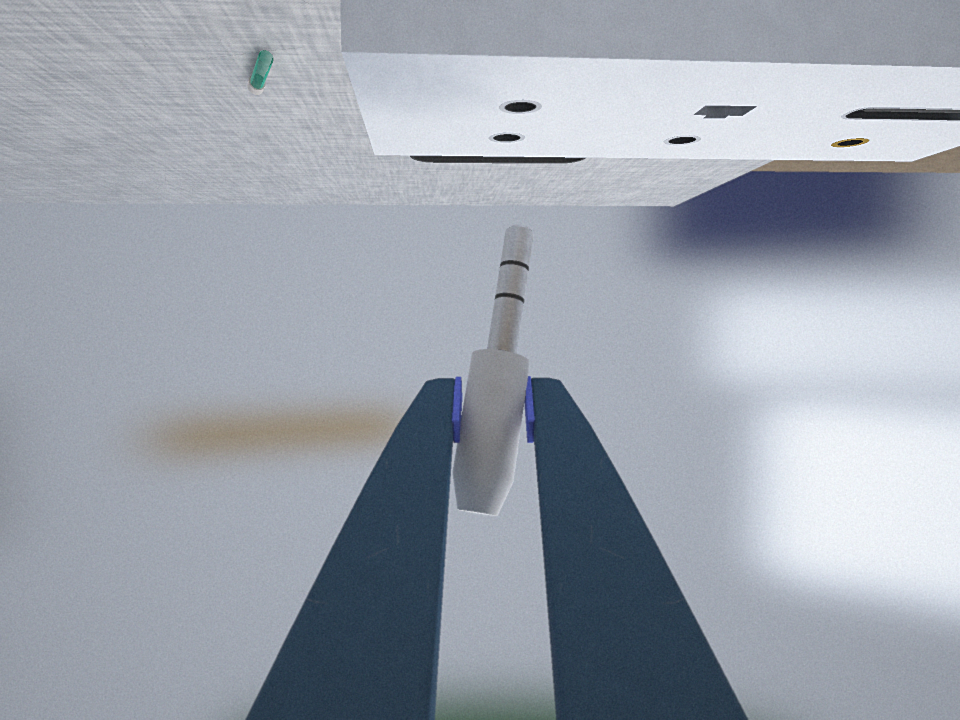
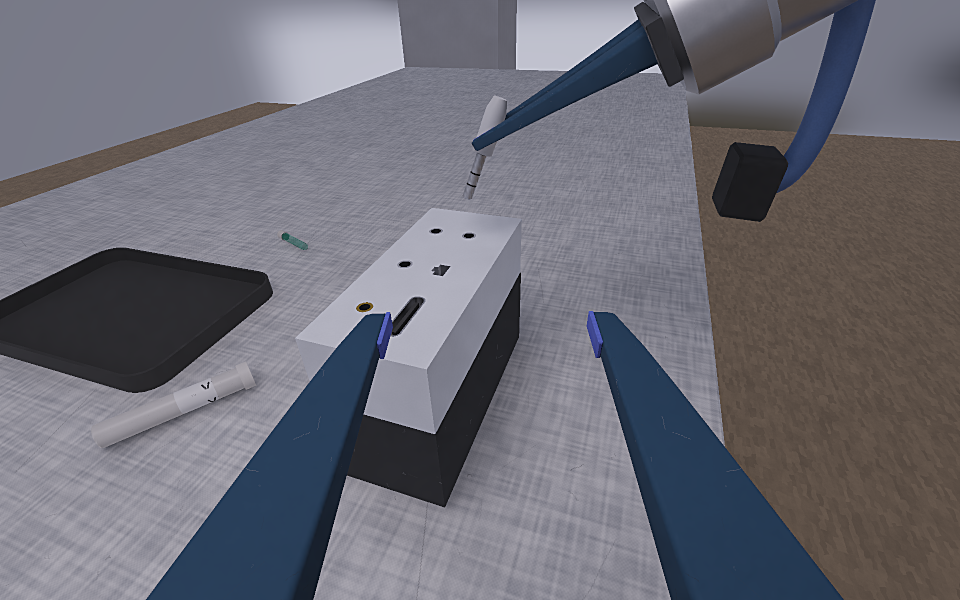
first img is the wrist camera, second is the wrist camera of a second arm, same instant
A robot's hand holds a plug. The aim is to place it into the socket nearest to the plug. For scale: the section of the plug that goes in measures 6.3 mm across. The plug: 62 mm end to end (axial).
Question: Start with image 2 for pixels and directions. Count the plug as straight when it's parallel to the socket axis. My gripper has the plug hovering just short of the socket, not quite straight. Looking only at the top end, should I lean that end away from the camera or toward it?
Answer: Toward the camera.

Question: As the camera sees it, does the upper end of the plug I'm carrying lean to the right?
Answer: Yes

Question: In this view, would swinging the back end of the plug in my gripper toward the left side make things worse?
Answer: No

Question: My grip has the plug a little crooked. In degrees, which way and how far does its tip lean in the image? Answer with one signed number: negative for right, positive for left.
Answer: 21°
